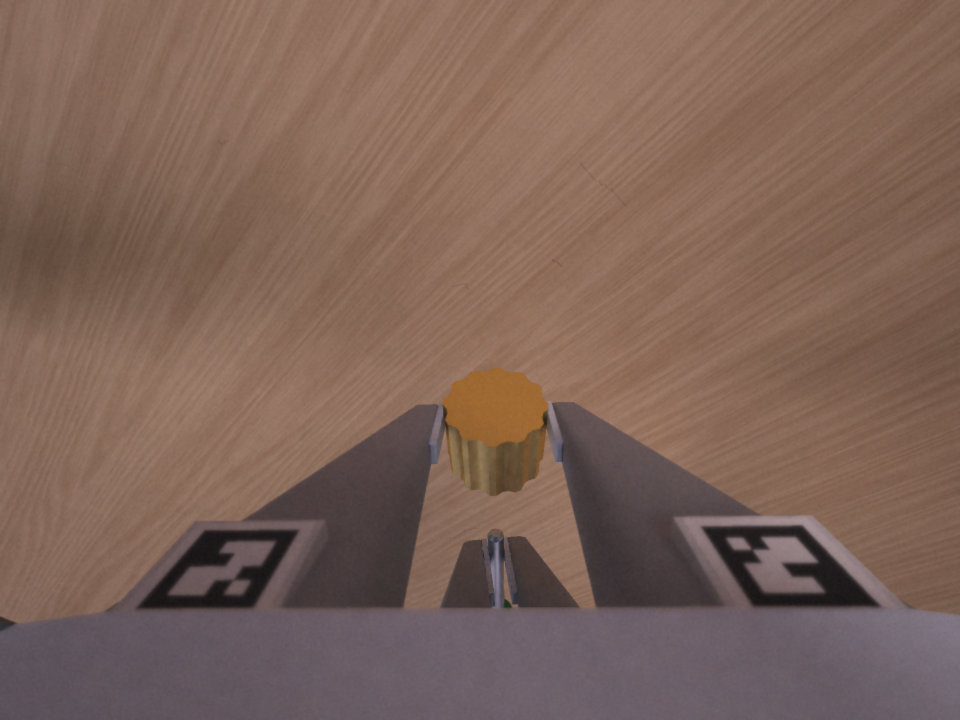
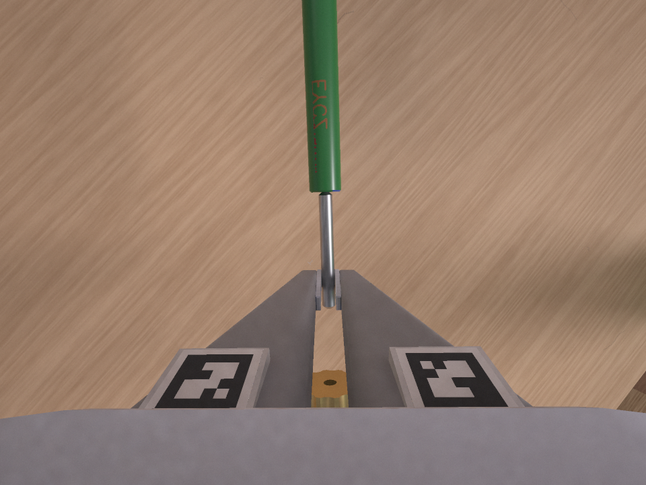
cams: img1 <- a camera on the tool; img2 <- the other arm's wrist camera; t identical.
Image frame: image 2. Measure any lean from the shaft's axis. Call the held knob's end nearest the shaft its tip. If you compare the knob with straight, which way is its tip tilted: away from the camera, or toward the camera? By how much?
Away from the camera, 10.1 degrees

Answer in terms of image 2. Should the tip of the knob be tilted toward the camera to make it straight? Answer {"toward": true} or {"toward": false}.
{"toward": true}

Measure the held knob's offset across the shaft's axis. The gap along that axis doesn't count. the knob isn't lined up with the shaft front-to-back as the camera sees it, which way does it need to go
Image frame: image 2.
forward, toward the camera

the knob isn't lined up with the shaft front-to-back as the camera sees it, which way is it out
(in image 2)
back, away from the camera
